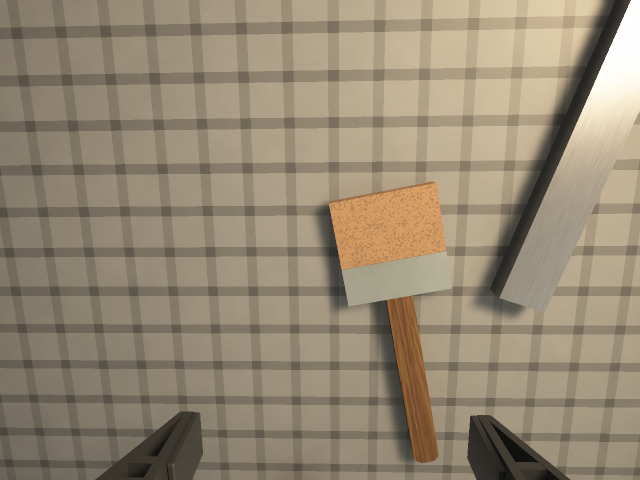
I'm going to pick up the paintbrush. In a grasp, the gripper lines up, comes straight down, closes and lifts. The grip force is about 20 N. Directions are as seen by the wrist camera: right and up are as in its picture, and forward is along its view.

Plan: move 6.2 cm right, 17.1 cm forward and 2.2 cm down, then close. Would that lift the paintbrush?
Yes

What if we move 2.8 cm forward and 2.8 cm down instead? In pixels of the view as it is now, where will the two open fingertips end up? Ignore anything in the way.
(220, 473) and (442, 476)

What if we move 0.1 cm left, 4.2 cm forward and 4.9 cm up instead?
(226, 271) and (431, 272)

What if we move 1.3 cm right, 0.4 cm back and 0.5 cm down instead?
(240, 454) and (516, 458)

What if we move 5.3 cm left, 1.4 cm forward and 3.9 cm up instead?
(64, 304) and (303, 305)

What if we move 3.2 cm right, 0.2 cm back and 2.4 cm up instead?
(302, 361) and (574, 364)

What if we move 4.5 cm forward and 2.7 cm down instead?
(230, 449) and (431, 452)

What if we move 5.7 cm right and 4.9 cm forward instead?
(364, 382) and (562, 384)
